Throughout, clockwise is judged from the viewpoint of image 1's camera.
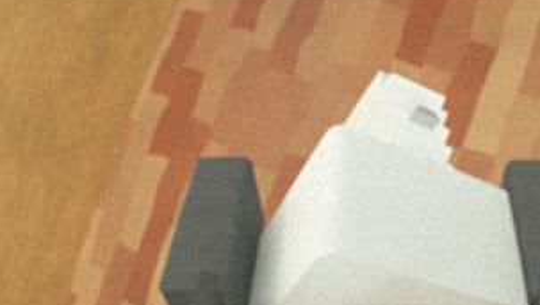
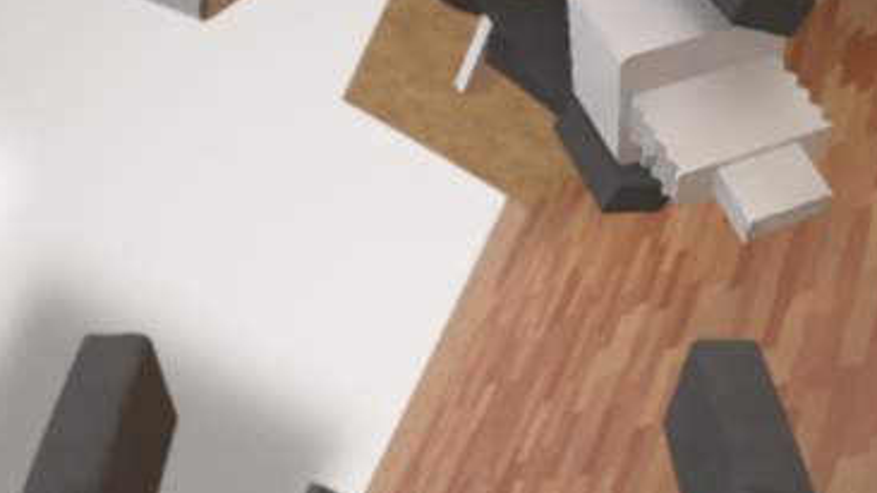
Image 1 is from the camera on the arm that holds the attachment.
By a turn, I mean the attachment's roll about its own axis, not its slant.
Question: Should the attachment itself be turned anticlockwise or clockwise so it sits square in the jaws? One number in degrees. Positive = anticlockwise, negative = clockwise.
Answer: 28
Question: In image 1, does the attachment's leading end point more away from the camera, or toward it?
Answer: away
